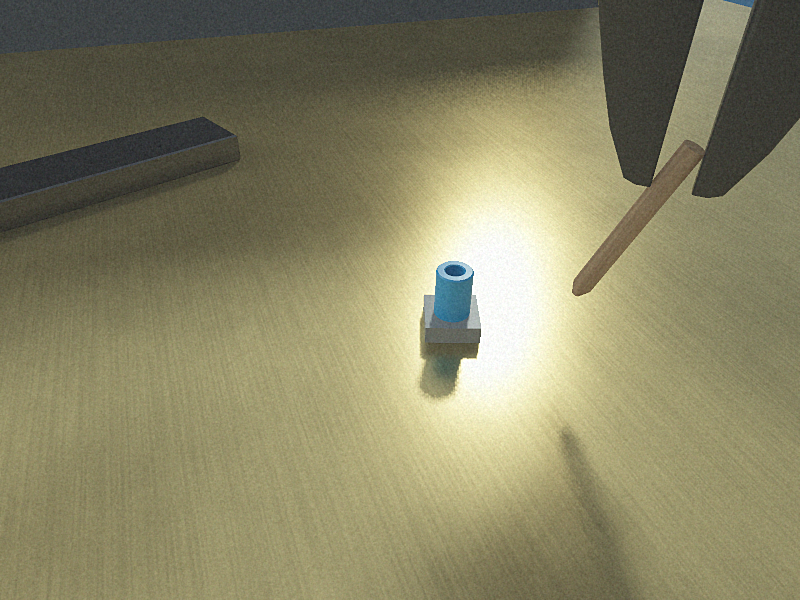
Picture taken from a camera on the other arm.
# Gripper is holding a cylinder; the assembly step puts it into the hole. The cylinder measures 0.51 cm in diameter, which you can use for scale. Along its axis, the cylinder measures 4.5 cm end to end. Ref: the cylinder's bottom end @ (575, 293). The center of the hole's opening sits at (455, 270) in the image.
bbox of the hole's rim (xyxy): [445, 264, 465, 275]
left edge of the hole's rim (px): (445, 268)
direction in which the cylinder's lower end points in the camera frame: [-0.34, 0.65, 0.67]
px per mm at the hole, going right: 3.7
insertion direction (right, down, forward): [-0.01, 0.80, 0.60]
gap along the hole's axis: 1 mm
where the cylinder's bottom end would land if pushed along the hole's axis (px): (574, 297)
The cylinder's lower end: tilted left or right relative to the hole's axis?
left
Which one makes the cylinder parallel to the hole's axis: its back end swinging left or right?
left
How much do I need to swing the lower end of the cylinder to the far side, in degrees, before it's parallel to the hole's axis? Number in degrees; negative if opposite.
-4
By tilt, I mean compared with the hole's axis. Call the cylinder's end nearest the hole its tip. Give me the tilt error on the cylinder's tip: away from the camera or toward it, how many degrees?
Away from the camera, 4°
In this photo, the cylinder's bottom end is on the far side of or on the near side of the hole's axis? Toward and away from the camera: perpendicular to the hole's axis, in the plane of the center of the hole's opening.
near side
